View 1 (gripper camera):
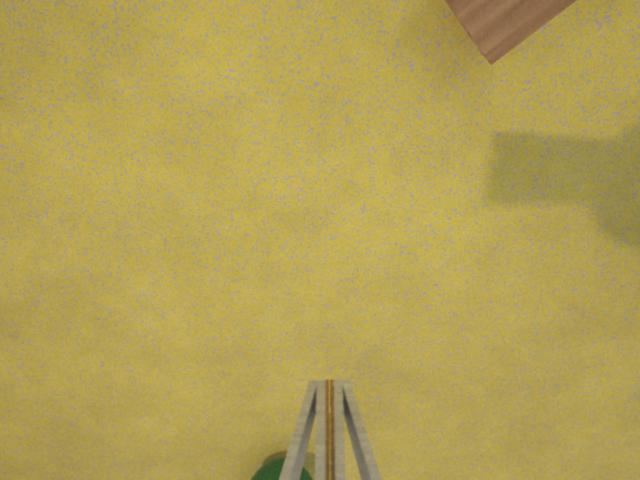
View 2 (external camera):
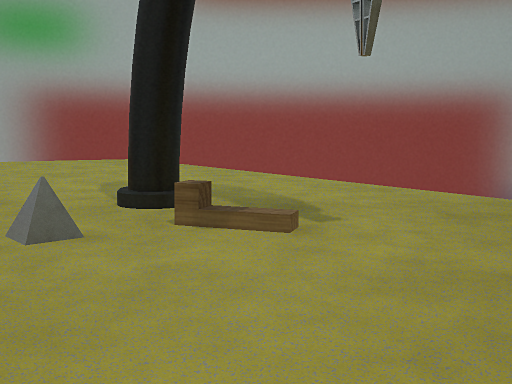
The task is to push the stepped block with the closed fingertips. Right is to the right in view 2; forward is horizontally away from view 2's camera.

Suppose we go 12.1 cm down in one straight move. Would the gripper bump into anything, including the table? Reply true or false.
false
